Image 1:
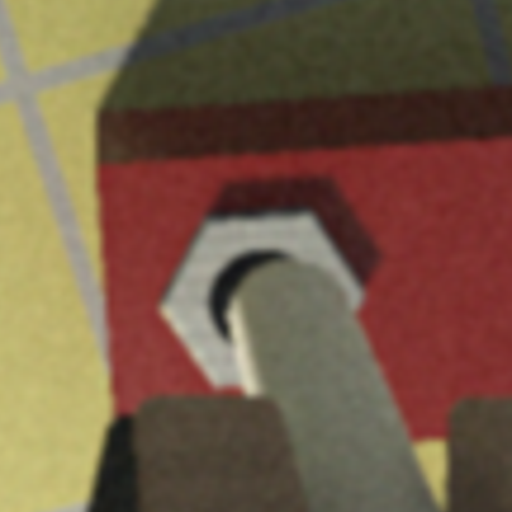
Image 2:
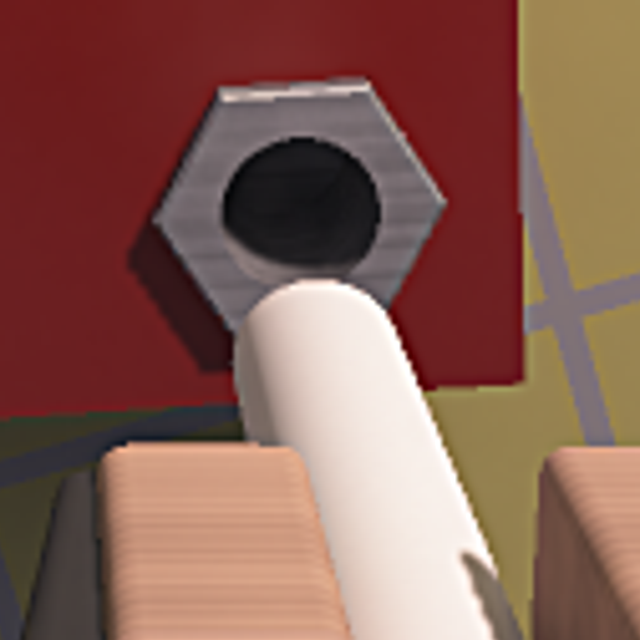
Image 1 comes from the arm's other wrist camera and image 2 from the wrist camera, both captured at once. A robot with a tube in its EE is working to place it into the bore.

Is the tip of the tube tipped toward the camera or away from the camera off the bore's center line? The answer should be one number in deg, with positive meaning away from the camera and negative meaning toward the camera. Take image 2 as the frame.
0
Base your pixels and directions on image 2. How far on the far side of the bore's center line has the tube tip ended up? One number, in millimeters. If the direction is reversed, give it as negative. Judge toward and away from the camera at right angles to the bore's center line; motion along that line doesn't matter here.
+4.3
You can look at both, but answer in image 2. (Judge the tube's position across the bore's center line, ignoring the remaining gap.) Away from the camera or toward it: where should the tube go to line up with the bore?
Toward it
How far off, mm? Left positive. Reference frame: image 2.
2.2 mm
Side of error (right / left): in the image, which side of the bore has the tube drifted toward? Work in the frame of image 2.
Left
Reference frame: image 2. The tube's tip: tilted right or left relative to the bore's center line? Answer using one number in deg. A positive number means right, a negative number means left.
0
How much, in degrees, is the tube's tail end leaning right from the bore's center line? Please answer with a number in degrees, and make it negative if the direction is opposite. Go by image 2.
0
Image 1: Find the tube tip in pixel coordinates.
(290, 315)
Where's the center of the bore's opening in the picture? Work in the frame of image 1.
(263, 301)
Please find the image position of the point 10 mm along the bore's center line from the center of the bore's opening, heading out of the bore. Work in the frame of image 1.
(272, 333)
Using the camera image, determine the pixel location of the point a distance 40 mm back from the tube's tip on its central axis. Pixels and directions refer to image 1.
(350, 497)
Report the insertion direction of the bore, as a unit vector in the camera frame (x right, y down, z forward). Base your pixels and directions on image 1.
[-0.01, -0.24, 0.97]
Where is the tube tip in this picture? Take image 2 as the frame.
(315, 360)
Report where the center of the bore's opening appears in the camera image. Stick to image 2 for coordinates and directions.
(300, 214)
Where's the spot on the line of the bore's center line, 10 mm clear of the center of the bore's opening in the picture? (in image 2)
(315, 255)
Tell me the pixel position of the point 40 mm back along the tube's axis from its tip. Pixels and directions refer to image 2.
(400, 627)
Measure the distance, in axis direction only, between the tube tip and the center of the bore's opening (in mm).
18.2 mm
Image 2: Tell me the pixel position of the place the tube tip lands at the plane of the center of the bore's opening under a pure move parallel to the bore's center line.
(289, 276)
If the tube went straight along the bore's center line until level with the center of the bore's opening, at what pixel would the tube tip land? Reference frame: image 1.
(271, 258)
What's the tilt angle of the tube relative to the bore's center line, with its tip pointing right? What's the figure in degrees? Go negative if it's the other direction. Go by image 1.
0
